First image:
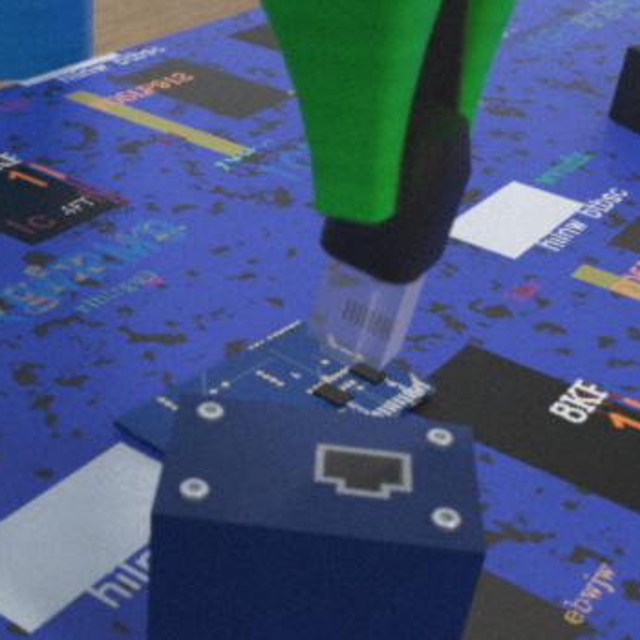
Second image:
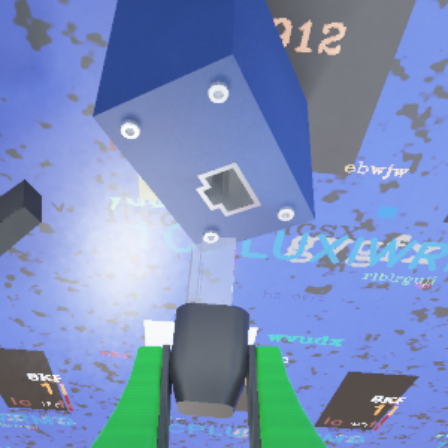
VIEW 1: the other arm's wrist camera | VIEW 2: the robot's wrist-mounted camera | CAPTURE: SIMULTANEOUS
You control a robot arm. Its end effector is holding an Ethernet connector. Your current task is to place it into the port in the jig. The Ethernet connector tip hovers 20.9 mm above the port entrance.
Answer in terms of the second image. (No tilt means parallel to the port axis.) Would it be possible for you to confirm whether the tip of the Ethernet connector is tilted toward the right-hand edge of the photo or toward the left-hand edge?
It is tilted toward the right-hand edge.

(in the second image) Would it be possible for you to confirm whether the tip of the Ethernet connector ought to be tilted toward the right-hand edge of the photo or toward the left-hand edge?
It ought to be tilted toward the left-hand edge.

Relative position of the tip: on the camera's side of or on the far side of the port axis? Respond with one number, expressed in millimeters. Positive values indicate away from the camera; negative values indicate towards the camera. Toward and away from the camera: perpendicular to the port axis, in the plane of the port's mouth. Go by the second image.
-4.1

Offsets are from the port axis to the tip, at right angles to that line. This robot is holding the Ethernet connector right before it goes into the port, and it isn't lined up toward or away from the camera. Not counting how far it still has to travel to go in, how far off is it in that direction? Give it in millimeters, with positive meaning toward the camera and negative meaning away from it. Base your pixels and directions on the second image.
+4.1 mm

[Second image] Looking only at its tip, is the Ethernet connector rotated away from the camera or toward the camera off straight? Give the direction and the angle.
Toward the camera, 8°

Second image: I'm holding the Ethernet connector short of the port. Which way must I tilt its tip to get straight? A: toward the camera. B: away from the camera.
B

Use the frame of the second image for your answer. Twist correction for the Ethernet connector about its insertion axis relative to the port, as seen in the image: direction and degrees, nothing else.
counterclockwise 27°

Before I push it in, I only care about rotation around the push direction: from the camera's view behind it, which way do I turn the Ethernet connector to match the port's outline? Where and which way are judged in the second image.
Counterclockwise
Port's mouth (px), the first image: (363, 467)
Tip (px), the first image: (352, 343)
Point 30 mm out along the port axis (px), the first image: (396, 288)
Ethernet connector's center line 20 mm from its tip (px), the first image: (390, 216)
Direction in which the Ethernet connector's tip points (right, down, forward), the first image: [-0.15, 0.69, 0.71]
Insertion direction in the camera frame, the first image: [-0.06, 0.77, 0.63]
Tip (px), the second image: (219, 251)
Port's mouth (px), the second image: (230, 190)
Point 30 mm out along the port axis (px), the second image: (226, 300)
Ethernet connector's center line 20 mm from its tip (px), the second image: (211, 342)
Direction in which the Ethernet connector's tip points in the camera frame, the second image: [0.08, -0.93, 0.37]
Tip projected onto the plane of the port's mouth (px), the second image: (222, 177)
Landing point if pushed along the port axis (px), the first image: (333, 463)

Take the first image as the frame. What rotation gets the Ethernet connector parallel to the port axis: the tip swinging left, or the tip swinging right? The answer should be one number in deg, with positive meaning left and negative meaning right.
-6

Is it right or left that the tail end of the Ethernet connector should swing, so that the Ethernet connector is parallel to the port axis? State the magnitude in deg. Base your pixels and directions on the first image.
6 deg left
